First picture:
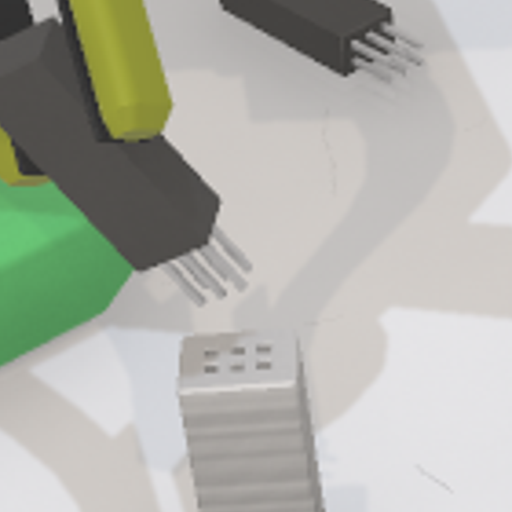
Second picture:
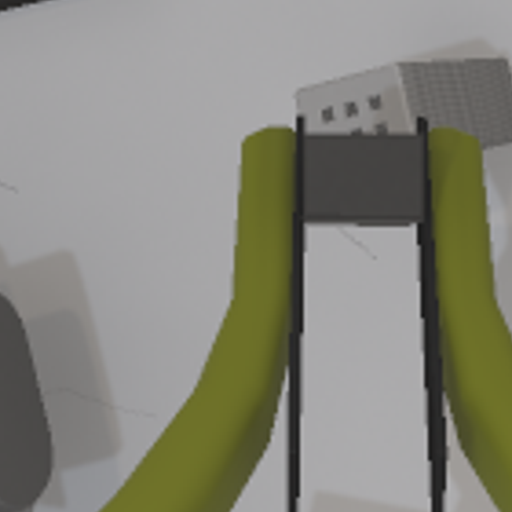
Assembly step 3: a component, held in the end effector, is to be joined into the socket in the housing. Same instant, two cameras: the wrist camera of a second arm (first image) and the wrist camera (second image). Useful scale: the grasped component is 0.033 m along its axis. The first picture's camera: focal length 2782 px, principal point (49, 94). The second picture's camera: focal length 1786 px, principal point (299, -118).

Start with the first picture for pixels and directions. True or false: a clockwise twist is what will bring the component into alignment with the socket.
False
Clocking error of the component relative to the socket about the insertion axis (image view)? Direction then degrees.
CW 13 deg
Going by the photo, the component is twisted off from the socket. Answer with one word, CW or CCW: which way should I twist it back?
CCW
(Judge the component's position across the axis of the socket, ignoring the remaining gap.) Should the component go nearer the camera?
Yes
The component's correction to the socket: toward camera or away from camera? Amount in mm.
Toward camera, 6.3 mm.
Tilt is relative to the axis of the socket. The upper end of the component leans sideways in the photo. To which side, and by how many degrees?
Left, 29°
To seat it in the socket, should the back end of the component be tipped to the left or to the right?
right
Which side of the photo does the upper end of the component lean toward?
The left.
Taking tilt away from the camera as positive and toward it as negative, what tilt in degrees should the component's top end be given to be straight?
-3°
